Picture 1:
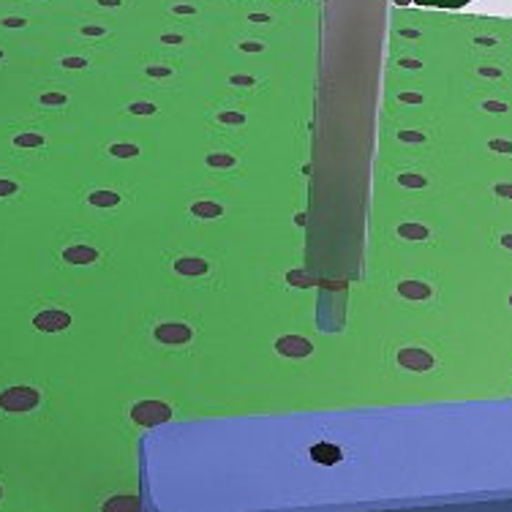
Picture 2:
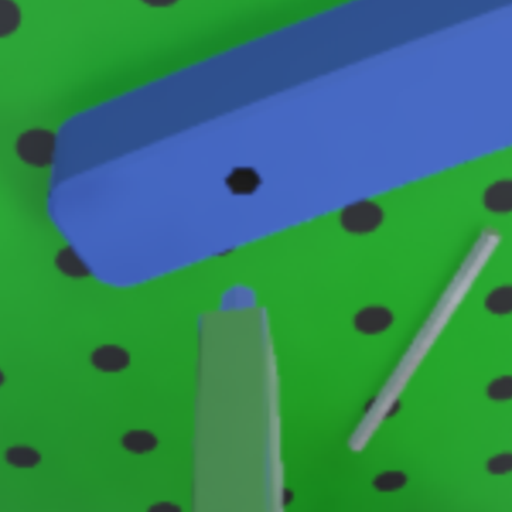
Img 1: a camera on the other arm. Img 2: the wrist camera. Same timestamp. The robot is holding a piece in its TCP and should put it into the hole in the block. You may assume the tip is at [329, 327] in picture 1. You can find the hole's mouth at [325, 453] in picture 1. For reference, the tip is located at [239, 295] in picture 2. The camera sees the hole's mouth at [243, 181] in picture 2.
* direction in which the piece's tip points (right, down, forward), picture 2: [0.00, -0.61, 0.79]
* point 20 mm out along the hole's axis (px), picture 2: [251, 279]
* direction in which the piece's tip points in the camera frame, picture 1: [-0.05, 0.81, 0.58]
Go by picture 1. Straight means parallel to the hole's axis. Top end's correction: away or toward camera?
toward
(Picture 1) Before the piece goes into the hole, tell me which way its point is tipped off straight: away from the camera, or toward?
Toward
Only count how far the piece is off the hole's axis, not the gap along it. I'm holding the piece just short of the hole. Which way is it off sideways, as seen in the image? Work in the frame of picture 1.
Left.
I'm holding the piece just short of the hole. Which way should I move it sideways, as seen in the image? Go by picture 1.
Right.
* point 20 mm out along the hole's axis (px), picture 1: [340, 346]
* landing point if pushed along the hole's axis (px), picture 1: [314, 451]
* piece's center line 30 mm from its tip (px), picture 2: [239, 473]
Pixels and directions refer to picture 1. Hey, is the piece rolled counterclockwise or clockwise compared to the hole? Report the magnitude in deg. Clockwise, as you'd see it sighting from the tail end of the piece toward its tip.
Unclear from this view: somewhere between 39° clockwise and 9° clockwise. A closer look or another angle would help.
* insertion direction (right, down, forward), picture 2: [-0.05, -0.69, 0.72]
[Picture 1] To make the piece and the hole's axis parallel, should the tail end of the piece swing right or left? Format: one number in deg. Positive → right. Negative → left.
+2
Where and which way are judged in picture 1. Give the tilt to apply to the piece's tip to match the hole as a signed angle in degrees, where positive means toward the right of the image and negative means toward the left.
-2°
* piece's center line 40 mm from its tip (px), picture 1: [356, 13]
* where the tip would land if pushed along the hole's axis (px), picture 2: [230, 181]
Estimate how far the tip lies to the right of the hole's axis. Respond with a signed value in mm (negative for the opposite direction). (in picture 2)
-1.7
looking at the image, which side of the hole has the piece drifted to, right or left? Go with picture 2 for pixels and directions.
left
